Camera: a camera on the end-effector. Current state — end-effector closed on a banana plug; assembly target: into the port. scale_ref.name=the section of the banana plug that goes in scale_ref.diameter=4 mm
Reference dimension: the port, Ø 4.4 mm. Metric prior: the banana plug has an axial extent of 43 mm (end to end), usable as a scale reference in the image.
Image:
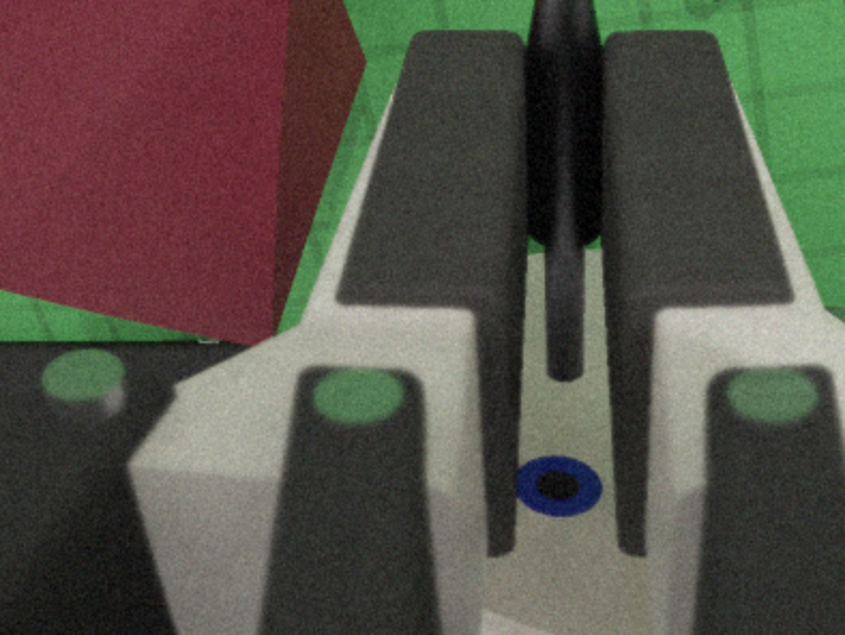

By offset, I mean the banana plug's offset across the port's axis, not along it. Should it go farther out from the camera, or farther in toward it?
Farther in toward the camera, 9 mm.
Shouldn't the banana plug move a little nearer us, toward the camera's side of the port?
Yes
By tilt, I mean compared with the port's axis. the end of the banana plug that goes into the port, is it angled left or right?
right
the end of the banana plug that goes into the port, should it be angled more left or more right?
left
